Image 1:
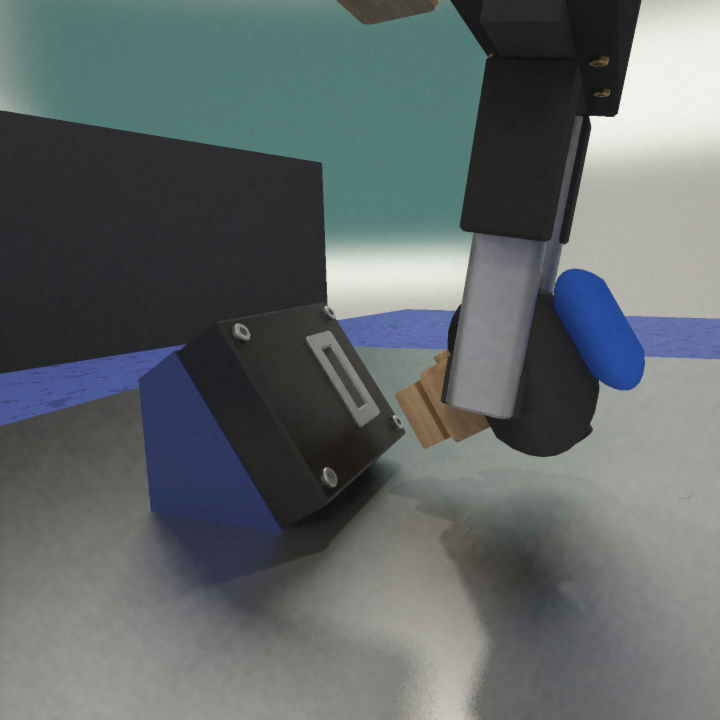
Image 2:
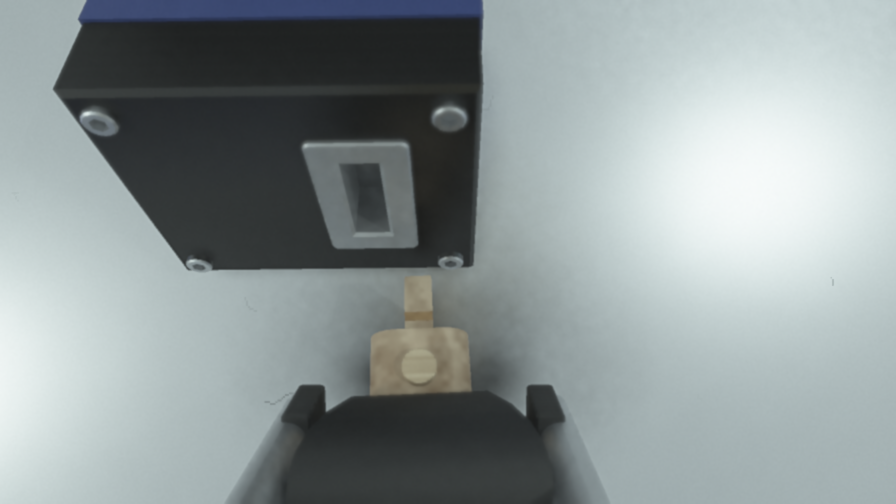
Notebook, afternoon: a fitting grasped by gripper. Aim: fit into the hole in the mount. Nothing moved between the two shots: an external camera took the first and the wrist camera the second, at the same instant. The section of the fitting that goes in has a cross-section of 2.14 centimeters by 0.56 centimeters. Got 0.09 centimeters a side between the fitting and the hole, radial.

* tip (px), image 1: [410, 420]
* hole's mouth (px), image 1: [345, 376]
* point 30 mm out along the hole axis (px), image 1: [416, 329]
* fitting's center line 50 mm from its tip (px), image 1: [544, 353]
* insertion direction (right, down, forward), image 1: [-0.76, 0.50, 0.41]
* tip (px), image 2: [419, 295]
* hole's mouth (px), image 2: [366, 203]
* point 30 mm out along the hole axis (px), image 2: [355, 343]
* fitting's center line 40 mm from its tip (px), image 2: [423, 482]
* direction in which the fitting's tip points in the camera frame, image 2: [-0.04, -0.88, 0.47]
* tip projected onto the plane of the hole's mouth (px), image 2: [419, 265]
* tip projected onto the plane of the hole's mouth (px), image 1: [392, 430]

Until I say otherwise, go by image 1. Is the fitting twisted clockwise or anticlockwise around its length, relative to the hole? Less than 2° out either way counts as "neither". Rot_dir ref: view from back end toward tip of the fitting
neither

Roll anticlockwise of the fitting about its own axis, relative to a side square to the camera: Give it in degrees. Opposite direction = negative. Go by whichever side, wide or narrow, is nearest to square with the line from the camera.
4.4

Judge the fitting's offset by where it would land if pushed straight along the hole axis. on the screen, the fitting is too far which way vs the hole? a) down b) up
a

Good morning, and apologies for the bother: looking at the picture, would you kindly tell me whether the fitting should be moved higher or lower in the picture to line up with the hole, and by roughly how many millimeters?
Higher, by 24.6 mm

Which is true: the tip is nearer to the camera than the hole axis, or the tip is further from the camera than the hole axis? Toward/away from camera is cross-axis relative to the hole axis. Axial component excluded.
further

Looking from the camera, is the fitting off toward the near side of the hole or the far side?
Far side

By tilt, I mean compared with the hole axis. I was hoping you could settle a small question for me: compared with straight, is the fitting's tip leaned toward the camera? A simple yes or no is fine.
Yes

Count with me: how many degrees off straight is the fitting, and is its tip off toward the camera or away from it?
2.1 degrees, toward the camera.

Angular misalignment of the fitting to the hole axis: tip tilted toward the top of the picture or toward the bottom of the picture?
up

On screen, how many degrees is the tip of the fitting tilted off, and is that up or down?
3.2°, up
